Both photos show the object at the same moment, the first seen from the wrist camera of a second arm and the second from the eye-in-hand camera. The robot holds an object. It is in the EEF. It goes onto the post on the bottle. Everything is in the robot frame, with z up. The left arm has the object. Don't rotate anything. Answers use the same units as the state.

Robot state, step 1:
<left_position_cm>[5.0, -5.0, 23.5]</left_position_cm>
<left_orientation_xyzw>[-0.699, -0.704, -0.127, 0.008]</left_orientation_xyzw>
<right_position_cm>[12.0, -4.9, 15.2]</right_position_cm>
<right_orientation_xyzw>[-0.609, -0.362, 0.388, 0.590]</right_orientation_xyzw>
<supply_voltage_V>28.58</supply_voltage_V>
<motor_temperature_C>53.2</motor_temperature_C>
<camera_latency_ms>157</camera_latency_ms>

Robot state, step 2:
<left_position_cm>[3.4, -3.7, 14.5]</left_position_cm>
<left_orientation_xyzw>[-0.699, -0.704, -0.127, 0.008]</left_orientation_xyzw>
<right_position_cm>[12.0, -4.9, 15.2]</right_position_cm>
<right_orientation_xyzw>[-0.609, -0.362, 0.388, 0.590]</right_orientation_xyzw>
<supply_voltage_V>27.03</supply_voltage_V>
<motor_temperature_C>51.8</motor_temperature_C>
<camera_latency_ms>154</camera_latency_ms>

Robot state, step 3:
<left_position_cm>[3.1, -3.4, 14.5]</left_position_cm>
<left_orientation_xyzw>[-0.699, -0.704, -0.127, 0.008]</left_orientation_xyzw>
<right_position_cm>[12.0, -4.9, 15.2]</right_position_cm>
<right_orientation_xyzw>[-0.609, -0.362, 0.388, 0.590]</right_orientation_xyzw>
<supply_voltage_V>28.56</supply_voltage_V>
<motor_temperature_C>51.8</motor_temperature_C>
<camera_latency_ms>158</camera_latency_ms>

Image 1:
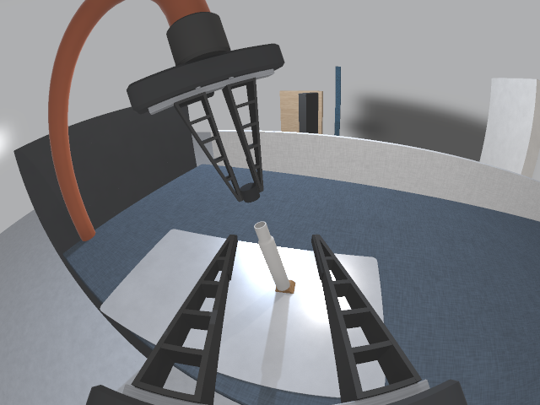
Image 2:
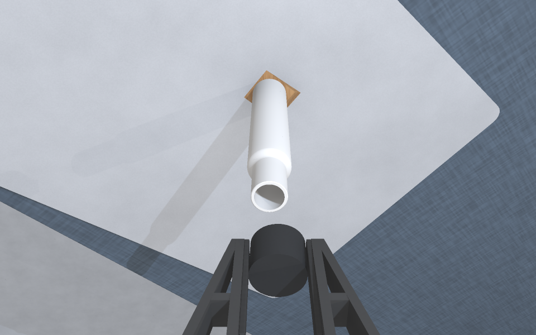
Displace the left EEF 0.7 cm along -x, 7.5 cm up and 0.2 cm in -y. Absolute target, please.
[2.4, -3.6, 22.0]
